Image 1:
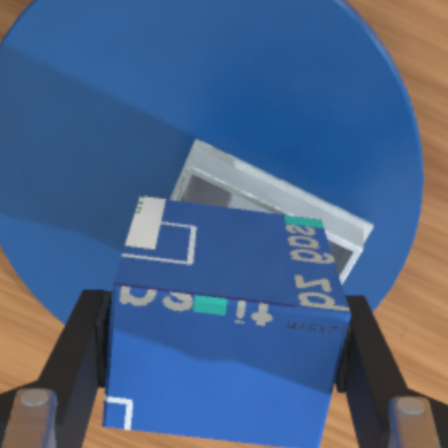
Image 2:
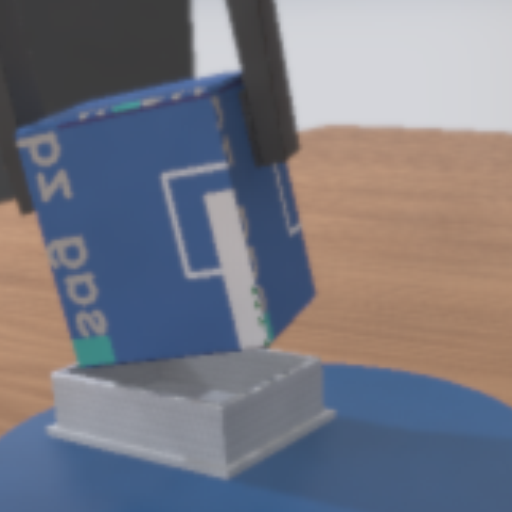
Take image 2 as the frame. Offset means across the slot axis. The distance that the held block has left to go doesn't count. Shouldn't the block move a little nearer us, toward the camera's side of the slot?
No
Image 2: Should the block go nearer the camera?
No
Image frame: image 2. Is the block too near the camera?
Yes
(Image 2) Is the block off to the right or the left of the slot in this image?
The right
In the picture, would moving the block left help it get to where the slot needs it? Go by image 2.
Yes
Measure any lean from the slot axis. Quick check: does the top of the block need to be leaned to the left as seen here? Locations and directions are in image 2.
No.
